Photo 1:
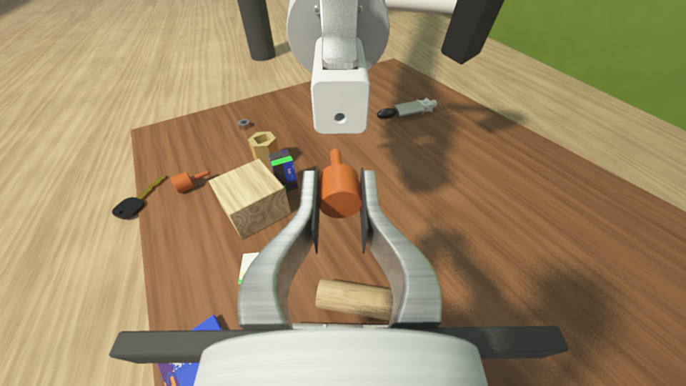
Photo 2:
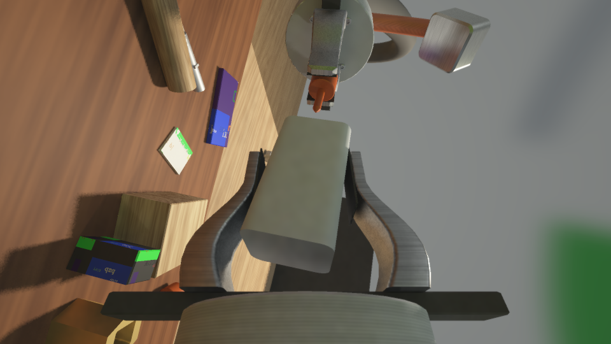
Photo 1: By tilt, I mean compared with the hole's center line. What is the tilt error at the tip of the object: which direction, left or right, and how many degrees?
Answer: Left, 3.6°
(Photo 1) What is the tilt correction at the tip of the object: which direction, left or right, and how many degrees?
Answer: Right, 3.6°
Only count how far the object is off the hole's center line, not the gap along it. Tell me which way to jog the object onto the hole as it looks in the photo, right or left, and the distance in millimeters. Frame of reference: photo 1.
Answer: Right, 3 millimeters
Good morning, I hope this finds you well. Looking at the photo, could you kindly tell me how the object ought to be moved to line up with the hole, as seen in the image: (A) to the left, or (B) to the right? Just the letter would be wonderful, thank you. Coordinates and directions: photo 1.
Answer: B
